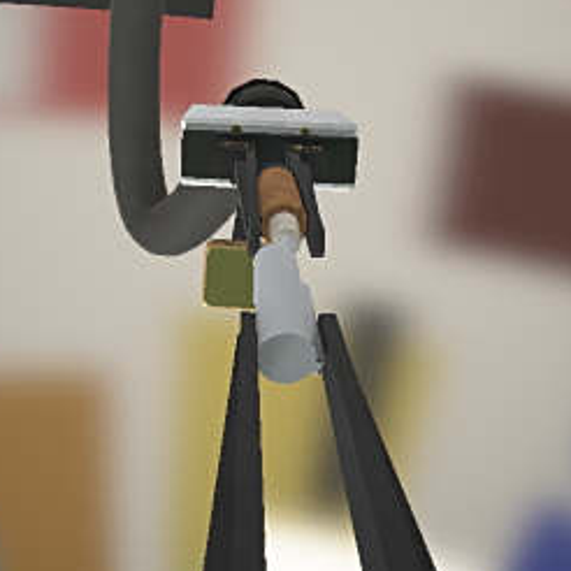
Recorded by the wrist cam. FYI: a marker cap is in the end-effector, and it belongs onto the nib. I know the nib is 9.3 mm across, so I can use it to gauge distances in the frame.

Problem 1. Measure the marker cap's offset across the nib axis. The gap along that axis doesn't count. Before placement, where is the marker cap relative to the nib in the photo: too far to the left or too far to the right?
It's too far to the left.
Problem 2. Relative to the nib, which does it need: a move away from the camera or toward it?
toward
